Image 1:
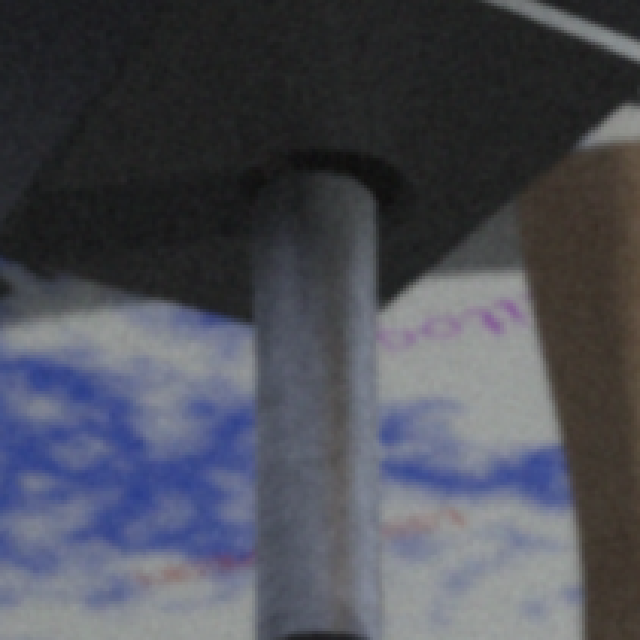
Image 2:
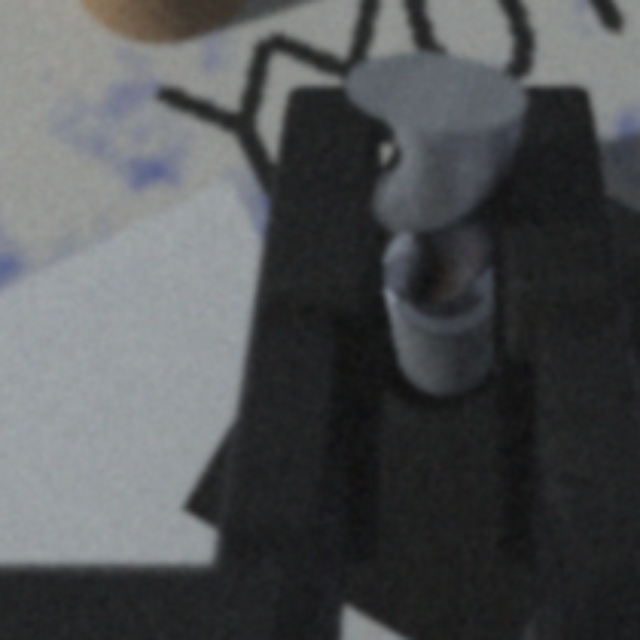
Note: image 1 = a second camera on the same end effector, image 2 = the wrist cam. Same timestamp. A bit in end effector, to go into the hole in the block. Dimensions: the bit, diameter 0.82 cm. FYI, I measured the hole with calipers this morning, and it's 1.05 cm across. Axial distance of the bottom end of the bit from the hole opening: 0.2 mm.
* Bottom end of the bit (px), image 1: [314, 197]
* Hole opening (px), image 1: [324, 202]
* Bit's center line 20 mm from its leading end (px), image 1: [317, 470]
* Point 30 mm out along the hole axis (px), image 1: [327, 618]
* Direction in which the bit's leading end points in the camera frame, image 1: [-0.01, -0.96, 0.26]
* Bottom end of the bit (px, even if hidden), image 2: [447, 348]
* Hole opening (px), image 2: [438, 338]
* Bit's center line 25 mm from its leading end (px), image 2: [444, 293]
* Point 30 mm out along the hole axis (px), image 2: [436, 266]
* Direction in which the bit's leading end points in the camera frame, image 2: [0.01, 0.24, 0.97]
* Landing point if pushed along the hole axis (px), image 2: [447, 348]
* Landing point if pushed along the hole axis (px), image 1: [314, 195]

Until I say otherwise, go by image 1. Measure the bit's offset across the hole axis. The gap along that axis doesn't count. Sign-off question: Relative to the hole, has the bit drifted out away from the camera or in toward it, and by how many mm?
In toward the camera, 0.8 mm

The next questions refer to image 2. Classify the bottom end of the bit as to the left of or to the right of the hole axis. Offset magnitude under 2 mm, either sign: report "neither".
neither

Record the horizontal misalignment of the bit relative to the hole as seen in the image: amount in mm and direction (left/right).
0.7 mm right

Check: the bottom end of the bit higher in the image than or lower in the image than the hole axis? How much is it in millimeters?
0.8 mm lower

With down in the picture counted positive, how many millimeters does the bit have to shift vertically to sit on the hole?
-0.8 mm
